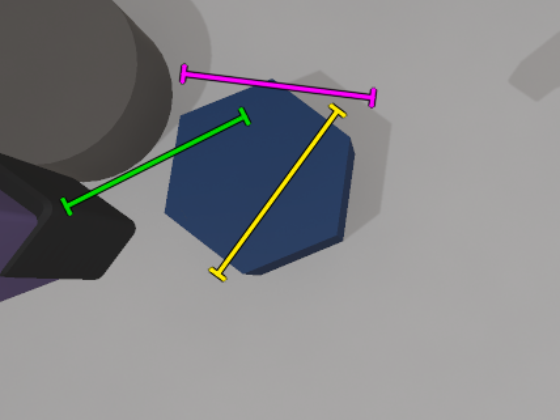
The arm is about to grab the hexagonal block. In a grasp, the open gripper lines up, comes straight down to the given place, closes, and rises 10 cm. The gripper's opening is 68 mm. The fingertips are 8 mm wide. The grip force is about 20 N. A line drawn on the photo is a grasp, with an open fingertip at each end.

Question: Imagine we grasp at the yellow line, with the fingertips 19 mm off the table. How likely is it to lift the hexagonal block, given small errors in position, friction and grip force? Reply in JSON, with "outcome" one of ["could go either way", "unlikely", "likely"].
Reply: {"outcome": "likely"}
